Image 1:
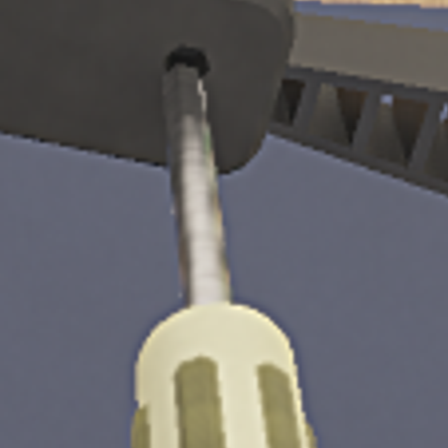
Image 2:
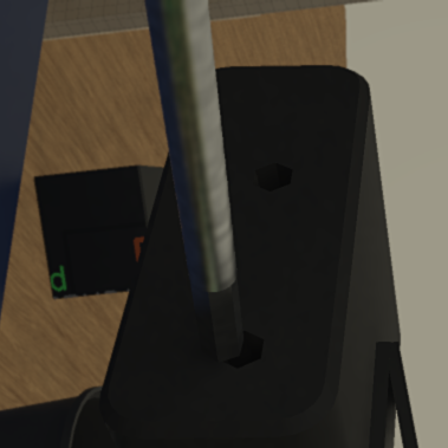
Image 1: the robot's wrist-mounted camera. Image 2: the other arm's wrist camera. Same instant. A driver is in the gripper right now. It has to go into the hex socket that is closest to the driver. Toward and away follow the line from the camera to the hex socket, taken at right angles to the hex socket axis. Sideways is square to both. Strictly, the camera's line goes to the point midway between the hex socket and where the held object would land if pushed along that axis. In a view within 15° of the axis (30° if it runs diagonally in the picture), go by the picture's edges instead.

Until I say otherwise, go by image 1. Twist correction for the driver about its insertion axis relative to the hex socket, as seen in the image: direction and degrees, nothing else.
counterclockwise 4°
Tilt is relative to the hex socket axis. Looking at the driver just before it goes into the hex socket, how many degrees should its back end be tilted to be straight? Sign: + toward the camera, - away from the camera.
-7°
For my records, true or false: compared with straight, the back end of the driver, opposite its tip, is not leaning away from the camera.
True
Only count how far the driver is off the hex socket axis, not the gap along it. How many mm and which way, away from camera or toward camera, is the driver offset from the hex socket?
1.5 mm away from the camera.
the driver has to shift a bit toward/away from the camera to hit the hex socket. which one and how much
toward, 1.5 mm
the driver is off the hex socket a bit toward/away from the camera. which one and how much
away, 1.5 mm
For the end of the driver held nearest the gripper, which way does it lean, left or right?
right
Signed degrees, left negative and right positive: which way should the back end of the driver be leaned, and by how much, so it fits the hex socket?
-4°
